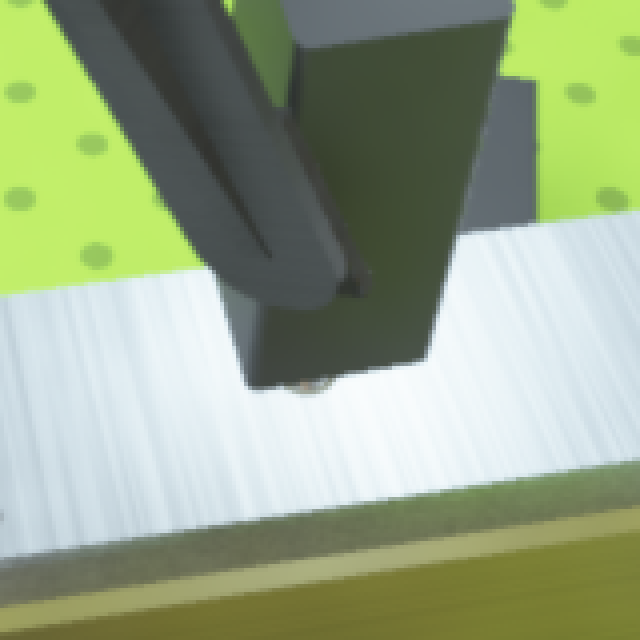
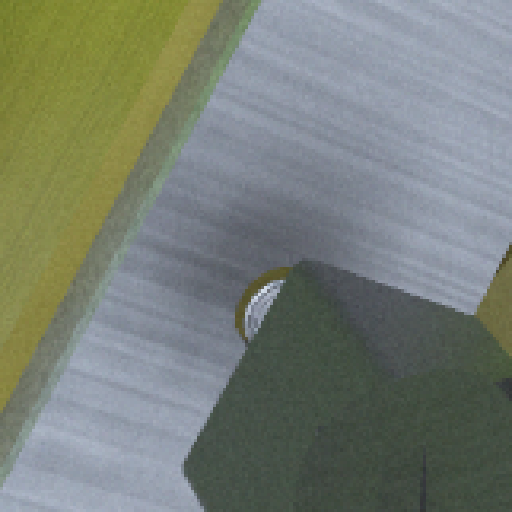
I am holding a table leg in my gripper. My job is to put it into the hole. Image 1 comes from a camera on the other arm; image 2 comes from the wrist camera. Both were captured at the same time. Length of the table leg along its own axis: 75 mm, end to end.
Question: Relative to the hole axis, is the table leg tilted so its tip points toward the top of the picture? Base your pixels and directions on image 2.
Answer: Yes
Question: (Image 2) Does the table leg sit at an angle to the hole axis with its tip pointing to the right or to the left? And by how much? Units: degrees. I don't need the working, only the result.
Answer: Left, 3°
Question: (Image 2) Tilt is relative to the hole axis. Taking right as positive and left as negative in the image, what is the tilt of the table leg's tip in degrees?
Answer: -3°
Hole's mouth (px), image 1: [303, 365]
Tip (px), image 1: [303, 362]
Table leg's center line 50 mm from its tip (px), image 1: [346, 116]
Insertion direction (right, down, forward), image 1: [-0.02, 0.69, 0.73]
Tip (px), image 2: [280, 313]
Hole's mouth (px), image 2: [280, 310]
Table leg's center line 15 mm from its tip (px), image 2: [336, 393]
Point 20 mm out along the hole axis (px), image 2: [344, 402]
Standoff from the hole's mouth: 0.5 mm
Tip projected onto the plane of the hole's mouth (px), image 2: [279, 311]
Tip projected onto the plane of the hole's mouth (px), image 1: [302, 365]
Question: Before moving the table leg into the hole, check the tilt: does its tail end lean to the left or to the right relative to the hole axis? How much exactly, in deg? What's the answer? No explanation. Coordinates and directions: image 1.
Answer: Left, 1°
